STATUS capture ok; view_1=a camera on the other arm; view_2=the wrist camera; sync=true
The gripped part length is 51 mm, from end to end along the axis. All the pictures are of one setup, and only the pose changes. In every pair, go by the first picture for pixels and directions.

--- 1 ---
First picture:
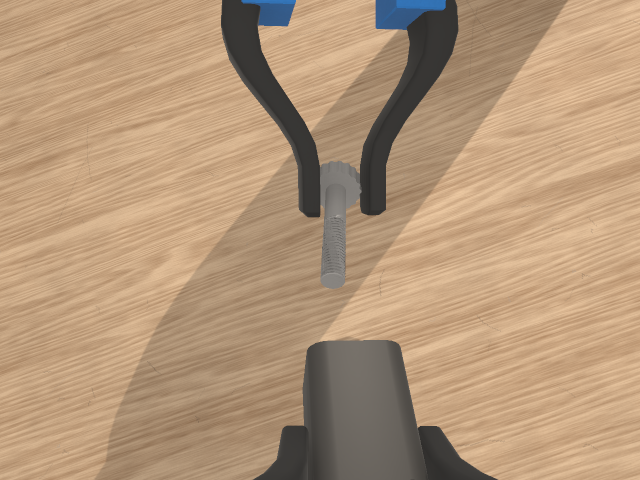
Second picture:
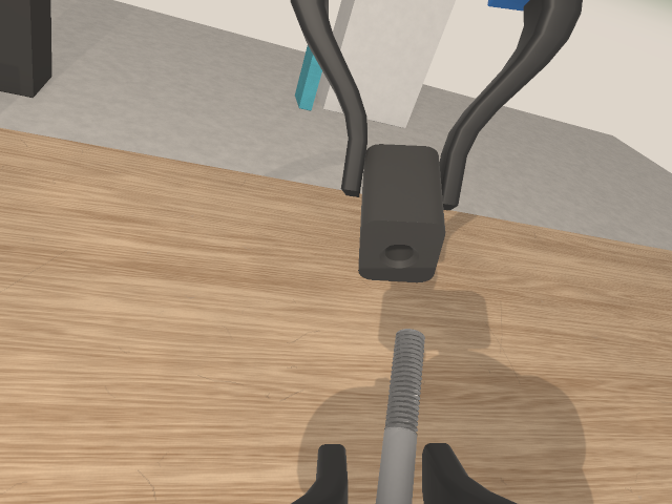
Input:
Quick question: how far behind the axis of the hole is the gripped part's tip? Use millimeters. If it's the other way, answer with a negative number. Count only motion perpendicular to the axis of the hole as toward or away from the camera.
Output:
-4.2

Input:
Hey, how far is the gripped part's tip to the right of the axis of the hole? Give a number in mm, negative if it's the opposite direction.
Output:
-1.5

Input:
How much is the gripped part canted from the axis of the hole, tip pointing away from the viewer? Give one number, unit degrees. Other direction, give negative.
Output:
-1
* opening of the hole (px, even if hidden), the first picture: [348, 373]
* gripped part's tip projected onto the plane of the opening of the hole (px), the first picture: [341, 365]

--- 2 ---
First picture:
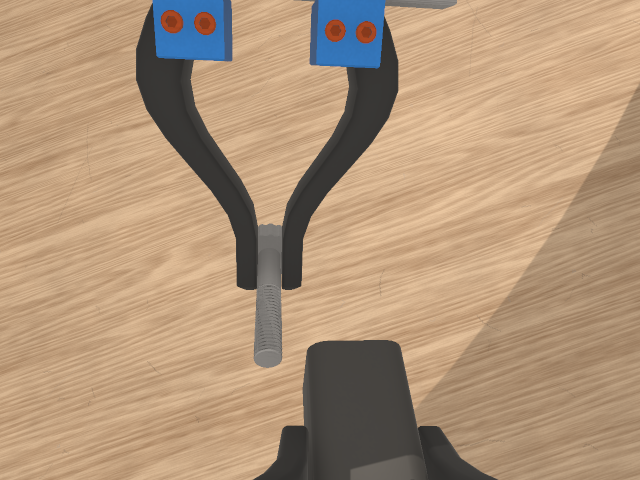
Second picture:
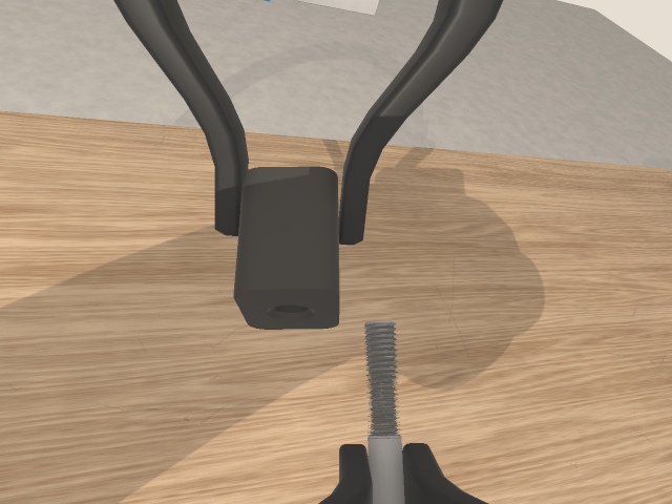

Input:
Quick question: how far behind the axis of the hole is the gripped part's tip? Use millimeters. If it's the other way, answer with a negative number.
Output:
-3.9

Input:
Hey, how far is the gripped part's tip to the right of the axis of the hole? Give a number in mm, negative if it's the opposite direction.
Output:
-21.8

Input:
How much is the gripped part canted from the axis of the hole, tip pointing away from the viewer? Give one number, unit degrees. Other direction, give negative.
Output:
-8
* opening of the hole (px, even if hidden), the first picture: [348, 373]
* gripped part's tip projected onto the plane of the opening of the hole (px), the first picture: [267, 370]
